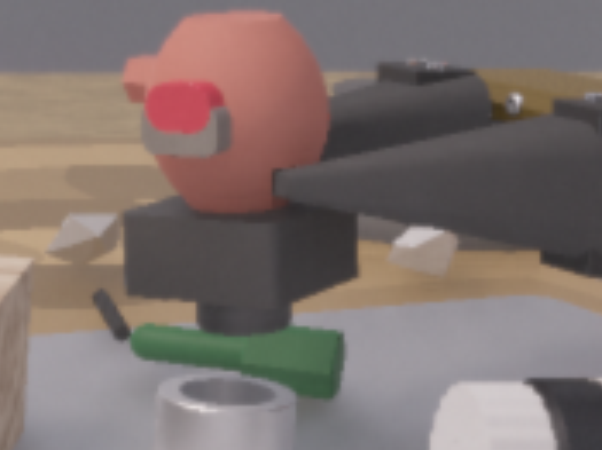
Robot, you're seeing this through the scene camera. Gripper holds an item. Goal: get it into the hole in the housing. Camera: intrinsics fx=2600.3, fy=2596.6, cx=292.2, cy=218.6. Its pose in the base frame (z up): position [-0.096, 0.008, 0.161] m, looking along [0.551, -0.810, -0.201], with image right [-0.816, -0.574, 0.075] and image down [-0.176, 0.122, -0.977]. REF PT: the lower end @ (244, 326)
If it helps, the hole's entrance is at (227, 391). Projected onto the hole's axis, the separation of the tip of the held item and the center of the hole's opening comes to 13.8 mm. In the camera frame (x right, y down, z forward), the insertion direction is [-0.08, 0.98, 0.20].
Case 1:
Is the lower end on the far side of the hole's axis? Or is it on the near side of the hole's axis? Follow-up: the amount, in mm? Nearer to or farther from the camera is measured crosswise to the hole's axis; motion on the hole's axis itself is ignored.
Hard to tell from this view: somewhere between 1.0 mm to the far side and 13.0 mm to the far side. I'd look again from closer, or from another side.
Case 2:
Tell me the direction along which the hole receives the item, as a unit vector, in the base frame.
[0.00, 0.00, -1.00]
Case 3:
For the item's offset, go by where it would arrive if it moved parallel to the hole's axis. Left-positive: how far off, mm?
-2.6 mm
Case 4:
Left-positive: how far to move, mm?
2.6 mm
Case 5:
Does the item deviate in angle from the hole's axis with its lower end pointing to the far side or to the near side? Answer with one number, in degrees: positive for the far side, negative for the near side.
-1
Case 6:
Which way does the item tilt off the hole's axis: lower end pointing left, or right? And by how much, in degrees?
Right, 6°
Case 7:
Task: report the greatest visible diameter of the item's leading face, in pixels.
90 px
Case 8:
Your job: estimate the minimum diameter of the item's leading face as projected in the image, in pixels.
20 px
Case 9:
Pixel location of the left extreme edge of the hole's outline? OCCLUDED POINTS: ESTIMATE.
(178, 388)
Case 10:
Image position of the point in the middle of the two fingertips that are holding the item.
(229, 170)
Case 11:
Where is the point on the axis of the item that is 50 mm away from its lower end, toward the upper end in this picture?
(235, 90)
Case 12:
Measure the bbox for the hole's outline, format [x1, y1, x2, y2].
[178, 378, 276, 405]
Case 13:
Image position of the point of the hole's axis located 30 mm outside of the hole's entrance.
(237, 253)
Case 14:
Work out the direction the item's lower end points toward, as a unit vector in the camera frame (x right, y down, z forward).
[0.03, 0.98, 0.18]
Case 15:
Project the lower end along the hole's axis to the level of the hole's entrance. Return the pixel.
(240, 389)
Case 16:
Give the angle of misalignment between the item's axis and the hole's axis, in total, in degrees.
6°
